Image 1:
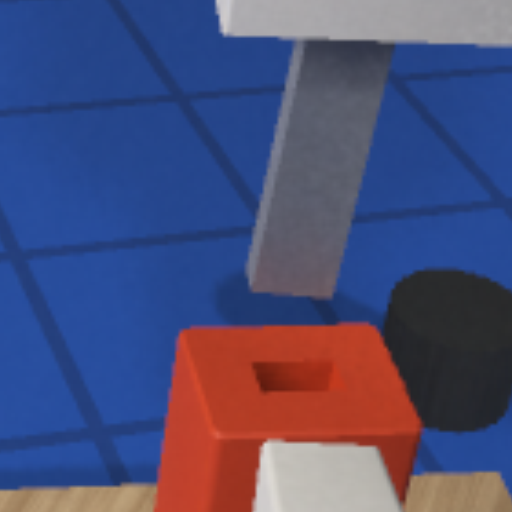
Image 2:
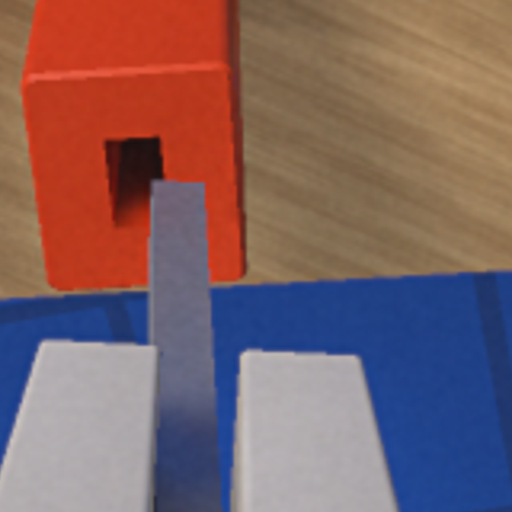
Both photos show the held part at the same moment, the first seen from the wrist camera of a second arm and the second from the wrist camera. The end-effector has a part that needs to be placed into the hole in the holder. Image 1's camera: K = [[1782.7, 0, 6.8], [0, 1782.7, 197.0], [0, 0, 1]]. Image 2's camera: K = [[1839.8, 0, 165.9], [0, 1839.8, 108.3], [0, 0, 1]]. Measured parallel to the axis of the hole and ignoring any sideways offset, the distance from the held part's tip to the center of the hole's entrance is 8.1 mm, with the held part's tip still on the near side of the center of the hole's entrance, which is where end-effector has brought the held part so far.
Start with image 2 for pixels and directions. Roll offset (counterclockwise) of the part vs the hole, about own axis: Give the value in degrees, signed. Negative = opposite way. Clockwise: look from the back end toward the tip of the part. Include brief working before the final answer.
Across its tip, its midline runs from x=150, y=223 to x=201, y=224
Matched to the hole, that would run from x=150, y=226 to x=201, y=222
So it's rolled about 7° clockwise
Final answer: -7
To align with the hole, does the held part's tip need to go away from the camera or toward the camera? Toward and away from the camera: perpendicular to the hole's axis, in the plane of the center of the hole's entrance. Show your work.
Image 2: tip at x=175, y=224, hole at x=136, y=183
Image 1: tip at x=288, y=283, hole at x=298, y=376
Let g be the gap along the axis, d the offset away from image 2's camera, and s the offset to the right in image 2
s ≈ 3.0 mm
In image 2 it looks 2.7 mm out along the axis: 0.52 g + 0.85 d - 0.02 s = 2.7
In image 1 it looks 7.9 mm out along the axis: 0.79 g + 0.15 d + 0.59 s = 7.9
Solving: g = 8.1 mm, d = -1.7 mm
Final answer: away
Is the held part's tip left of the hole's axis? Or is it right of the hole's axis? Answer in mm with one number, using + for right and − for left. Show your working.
Tip at x=175, y=224, hole at x=136, y=183
Gap along the axis ≈ 8.1 mm
Pushed straight in, it lands at x=177, y=166
Its miss has a component of 39.9 px right
Scale that way ≈ 13.3 px/mm
Offset = 39.9 / 13.3 = 3.0 mm
Final answer: 3.0
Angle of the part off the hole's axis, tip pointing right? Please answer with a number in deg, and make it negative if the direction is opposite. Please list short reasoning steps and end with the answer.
Tip at x=175, y=224
20 mm back along its center line: x=181, y=412
If it were straight, that would be at x=170, y=399
The difference has a component of 11.4 px right
At about 16.19 px/mm, that's 11.4 / 16.19 = 0.7 mm
Its back end leans asin(0.7 / 20) = 2° that way, so its tip points left
Final answer: -2
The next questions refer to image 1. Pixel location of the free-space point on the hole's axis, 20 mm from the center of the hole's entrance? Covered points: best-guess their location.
x=333, y=191
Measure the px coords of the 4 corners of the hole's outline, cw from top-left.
x=250, y=362, x=334, y=360, x=347, y=389, x=261, y=392
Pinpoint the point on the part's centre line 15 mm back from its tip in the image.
x=322, y=138
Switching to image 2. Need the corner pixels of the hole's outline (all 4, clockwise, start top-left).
x=103, y=139, x=160, y=136, x=169, y=225, x=113, y=229
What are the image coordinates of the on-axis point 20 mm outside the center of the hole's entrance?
x=126, y=341
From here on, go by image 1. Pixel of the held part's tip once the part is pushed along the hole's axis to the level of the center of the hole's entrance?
x=275, y=354
